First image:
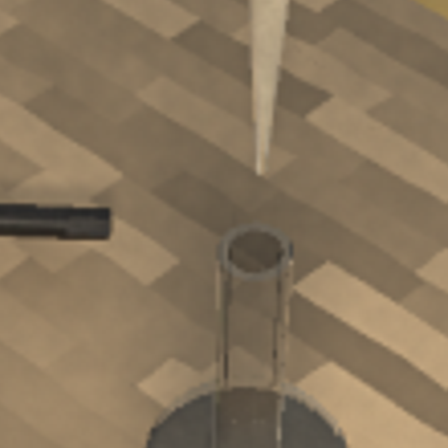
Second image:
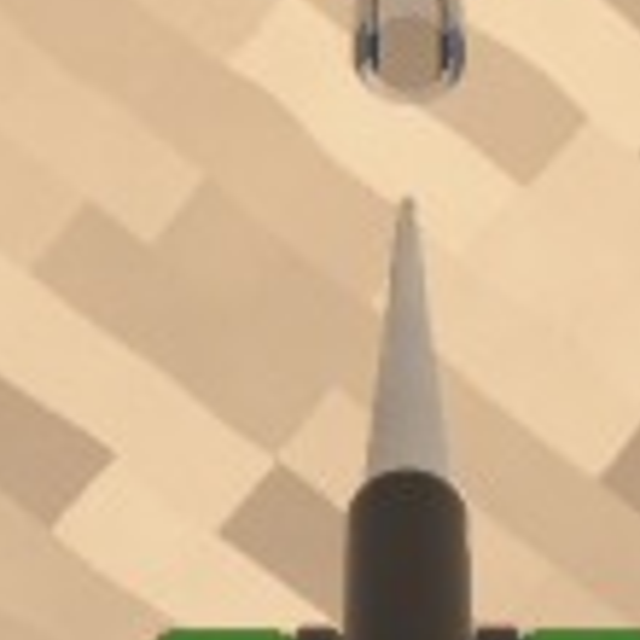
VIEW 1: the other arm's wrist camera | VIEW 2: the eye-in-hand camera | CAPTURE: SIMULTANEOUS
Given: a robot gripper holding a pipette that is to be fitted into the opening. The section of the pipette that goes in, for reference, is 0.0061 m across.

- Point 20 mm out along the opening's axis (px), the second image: (408, 154)
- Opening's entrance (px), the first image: (255, 251)
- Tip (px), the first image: (260, 170)
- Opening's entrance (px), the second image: (408, 53)
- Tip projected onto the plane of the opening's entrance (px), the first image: (255, 276)
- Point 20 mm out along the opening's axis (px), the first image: (259, 147)
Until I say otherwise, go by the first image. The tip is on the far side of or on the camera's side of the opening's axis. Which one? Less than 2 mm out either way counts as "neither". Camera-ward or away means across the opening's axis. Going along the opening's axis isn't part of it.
Camera's side
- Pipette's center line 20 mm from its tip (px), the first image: (266, 50)
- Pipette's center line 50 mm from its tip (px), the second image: (407, 560)
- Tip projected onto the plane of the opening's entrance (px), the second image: (407, 96)
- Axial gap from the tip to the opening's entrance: 20.3 mm
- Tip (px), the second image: (407, 203)
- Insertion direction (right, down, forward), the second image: [0.00, -0.37, 0.93]
